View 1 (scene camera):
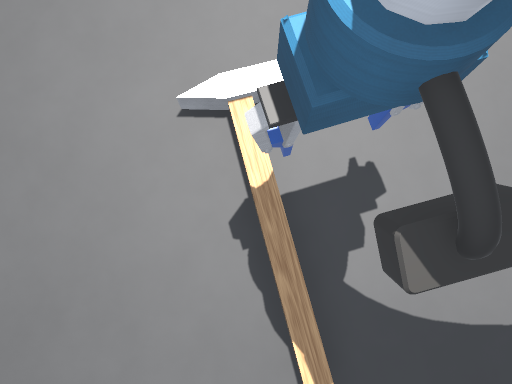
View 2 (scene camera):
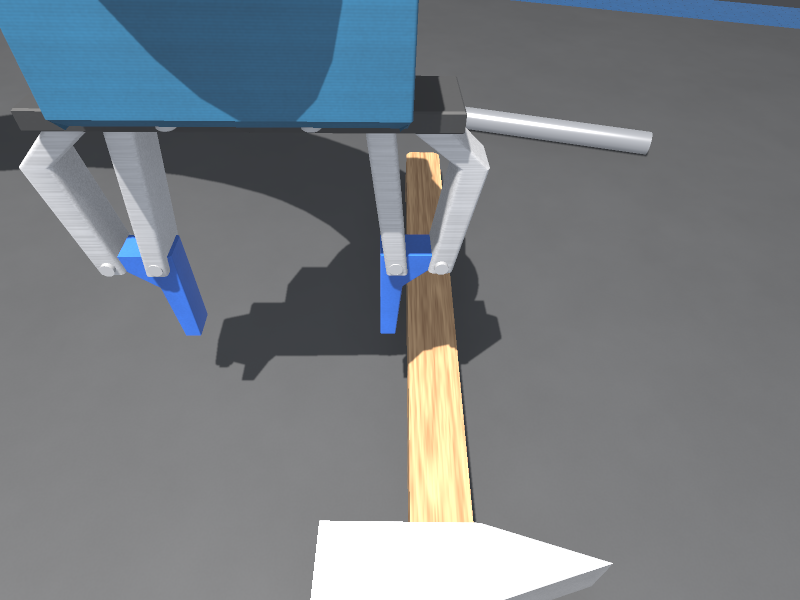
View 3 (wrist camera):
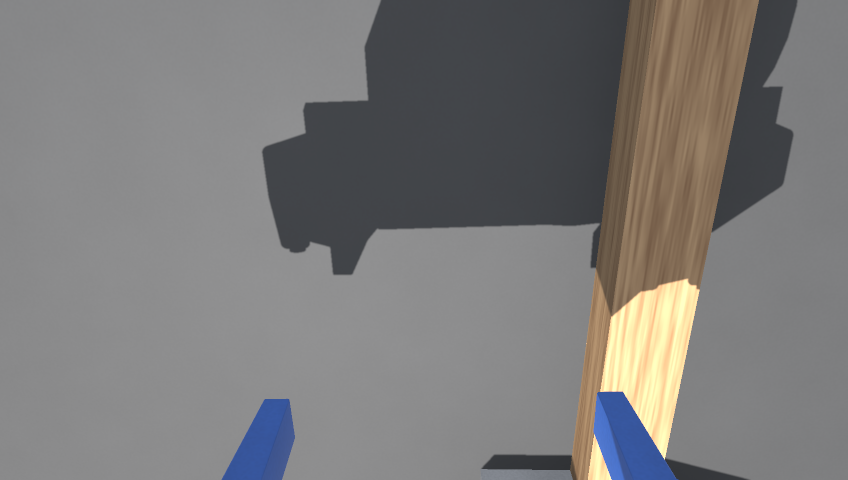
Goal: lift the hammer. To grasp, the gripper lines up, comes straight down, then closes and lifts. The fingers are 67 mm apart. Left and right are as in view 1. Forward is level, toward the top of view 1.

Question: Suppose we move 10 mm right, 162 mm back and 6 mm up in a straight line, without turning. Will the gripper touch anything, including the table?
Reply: No
